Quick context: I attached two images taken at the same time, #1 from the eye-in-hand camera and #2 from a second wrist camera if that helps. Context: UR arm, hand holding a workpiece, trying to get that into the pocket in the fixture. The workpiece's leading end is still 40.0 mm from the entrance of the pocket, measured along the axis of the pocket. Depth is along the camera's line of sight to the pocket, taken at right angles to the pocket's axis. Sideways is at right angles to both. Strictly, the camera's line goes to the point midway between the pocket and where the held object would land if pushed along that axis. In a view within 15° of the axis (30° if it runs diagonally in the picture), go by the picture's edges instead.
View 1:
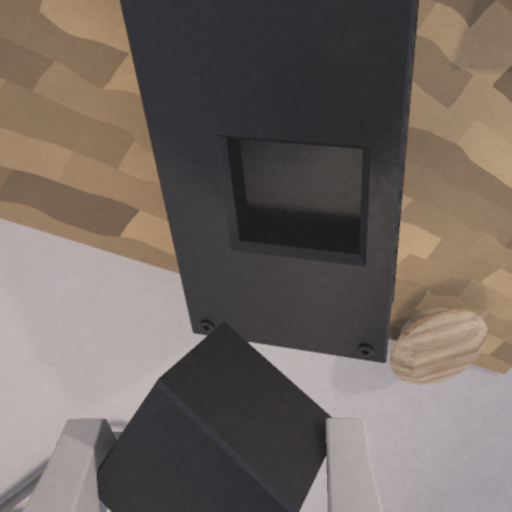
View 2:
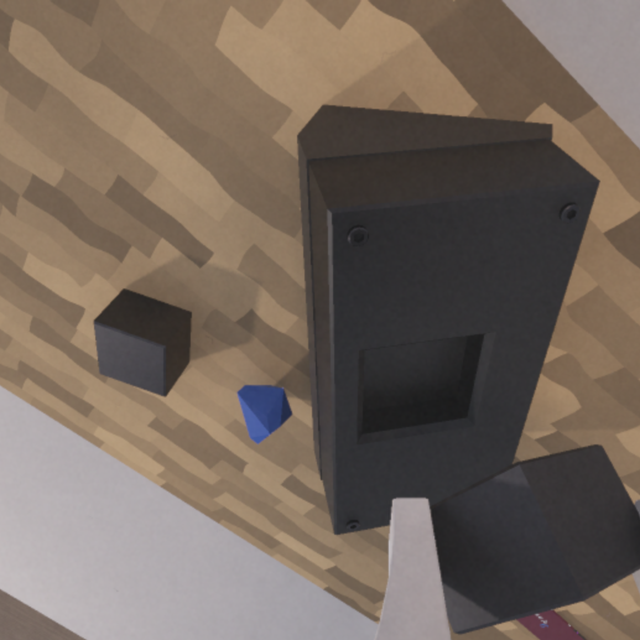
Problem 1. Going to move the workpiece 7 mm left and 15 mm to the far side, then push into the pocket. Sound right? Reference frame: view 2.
Not yet. Tilt the workpiece's tail end 25 deg to the near side, pivoting on its leading end. Turn it 29 deg counterclockwise, as seen from its tail end. Then make that move, and push it straight in.
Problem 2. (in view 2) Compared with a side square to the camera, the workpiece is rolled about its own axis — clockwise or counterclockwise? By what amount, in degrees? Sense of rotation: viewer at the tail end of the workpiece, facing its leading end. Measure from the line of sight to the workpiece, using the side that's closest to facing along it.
counterclockwise, 36 deg
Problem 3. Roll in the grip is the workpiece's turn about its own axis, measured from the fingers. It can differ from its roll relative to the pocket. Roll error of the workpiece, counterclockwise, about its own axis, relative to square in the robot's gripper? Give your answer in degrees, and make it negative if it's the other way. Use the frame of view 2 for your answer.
-36
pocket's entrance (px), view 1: [293, 203]
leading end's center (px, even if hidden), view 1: [244, 417]
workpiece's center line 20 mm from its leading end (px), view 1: [182, 498]
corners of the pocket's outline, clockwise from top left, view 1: [223, 142], [361, 153], [358, 260], [237, 245]
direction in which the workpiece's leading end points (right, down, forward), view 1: [0.37, -0.15, 0.92]
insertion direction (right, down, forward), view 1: [0.22, -0.55, 0.81]
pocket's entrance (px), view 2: [422, 391]
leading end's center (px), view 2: [503, 479]
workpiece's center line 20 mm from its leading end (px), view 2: [557, 594]
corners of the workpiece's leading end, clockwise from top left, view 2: [412, 515], [516, 462], [595, 444], [494, 492]
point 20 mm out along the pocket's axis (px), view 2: [449, 454]
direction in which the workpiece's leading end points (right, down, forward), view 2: [-0.34, -0.87, 0.36]
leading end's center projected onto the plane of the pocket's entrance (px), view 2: [432, 338]
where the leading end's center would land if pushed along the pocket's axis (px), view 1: [293, 259]
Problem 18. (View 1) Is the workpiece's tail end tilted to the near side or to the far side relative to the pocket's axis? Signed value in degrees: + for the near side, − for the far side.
+21
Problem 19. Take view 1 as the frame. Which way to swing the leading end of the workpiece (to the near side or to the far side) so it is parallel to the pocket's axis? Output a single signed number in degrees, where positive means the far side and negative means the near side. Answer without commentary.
-21
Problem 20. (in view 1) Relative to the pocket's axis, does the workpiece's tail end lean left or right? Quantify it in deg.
left, 15 deg
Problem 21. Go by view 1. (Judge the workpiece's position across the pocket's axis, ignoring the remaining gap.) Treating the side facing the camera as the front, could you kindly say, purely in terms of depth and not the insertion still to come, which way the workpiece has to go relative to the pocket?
Toward the front
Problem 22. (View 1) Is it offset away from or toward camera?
Away
